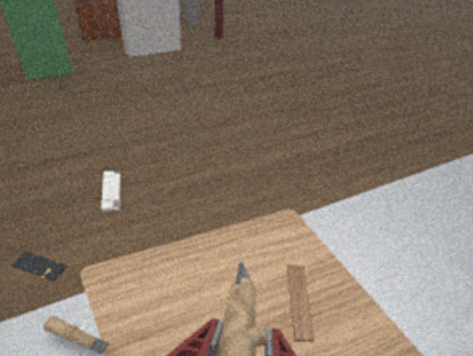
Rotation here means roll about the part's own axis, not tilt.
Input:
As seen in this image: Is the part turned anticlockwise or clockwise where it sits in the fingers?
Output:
Anticlockwise
